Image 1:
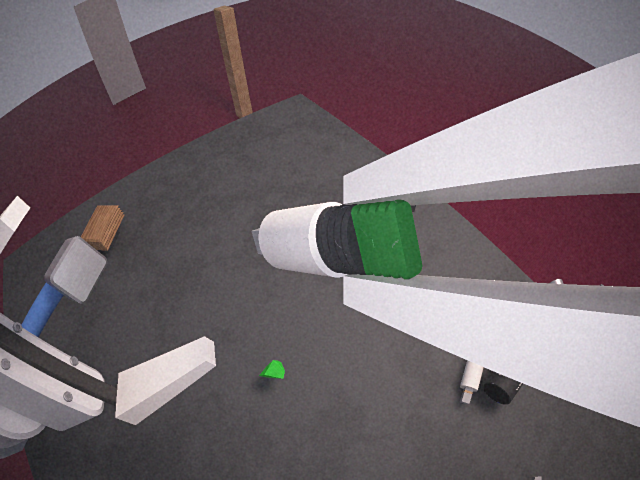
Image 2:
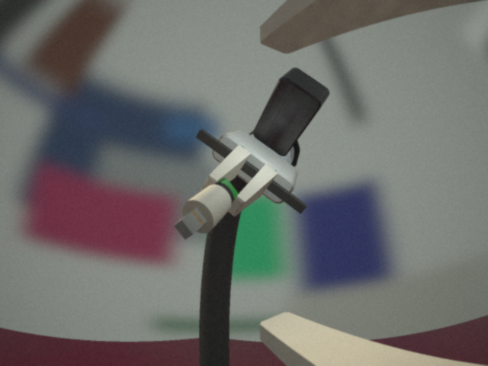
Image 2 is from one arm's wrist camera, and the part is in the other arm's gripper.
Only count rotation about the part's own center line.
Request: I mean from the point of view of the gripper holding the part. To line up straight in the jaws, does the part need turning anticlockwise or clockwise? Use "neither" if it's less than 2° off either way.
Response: clockwise
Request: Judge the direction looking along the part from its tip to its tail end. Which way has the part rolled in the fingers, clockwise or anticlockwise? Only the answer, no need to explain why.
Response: clockwise
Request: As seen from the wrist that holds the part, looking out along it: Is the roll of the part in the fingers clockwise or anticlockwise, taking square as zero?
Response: anticlockwise
